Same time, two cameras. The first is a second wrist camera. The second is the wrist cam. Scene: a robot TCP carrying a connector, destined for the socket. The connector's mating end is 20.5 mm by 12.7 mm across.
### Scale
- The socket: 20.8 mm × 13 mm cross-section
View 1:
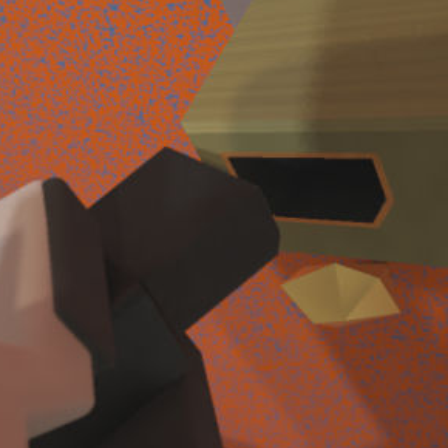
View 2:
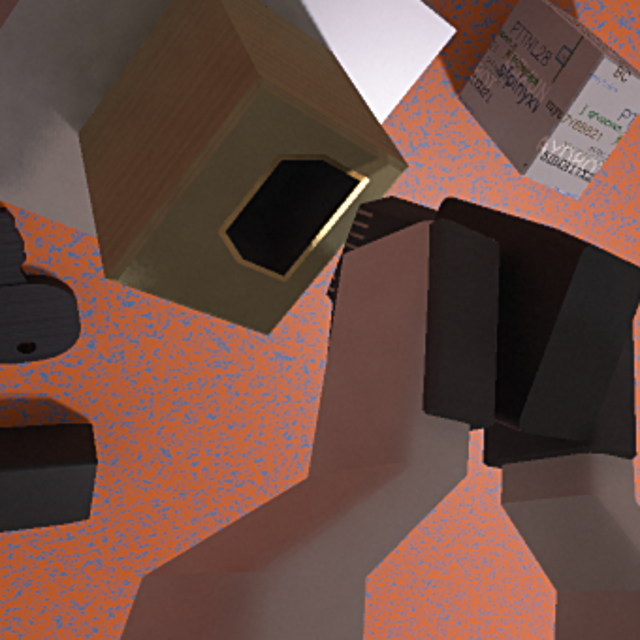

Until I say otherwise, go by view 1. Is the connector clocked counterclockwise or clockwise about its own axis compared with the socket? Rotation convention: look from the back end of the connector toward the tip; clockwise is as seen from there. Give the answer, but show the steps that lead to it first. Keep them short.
Across its tip, its midline runs from x=209, y=163 to x=245, y=235
Matched to the socket, that would run from x=211, y=165 to x=242, y=233
So it's rolled about 5° counterclockwise
So: counterclockwise
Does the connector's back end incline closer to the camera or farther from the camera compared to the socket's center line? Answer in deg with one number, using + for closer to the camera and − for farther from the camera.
-12
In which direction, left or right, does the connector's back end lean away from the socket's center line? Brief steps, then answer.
Tip at x=227, y=200
20 mm back along its center line: x=110, y=296
If it were straight, that would be at x=161, y=324
The difference has a component of 60.9 px left
At about 8.02 px/mm, that's 60.9 / 8.02 = 7.6 mm
Its back end leans asin(7.6 / 20) = 22° that way, so its tip points right
So: left
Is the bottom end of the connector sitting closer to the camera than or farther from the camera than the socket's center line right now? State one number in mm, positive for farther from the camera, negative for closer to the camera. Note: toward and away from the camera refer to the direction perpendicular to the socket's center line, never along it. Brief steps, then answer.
View 1: tip at x=227, y=200, socket at x=309, y=189
View 2: tip at x=374, y=259, socket at x=288, y=213
Let g be the gap along the axis, d the offset away from view 1's camera, and s the offset to the right in view 1
s ≈ -8.9 mm
In view 1 it looks 5.3 mm out along the axis: 0.81 g + 0.59 d + 0.03 s = 5.3
In view 2 it looks 11.3 mm out along the axis: 0.59 g - 0.81 d - 0.01 s = 11.3
Solving: g = 11.1 mm, d = -5.8 mm
So: -5.8
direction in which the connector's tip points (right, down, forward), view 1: [0.78, -0.63, 0.07]
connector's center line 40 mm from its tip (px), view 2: x=563, y=337
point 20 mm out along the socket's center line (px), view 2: x=324, y=291
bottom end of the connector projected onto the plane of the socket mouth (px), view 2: x=353, y=220
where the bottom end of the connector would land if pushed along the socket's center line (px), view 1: x=260, y=139
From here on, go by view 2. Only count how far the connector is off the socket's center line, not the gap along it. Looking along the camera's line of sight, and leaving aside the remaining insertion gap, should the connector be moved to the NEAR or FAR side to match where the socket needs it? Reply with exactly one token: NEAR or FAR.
NEAR
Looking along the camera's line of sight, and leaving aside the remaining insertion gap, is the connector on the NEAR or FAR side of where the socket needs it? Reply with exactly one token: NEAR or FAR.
FAR
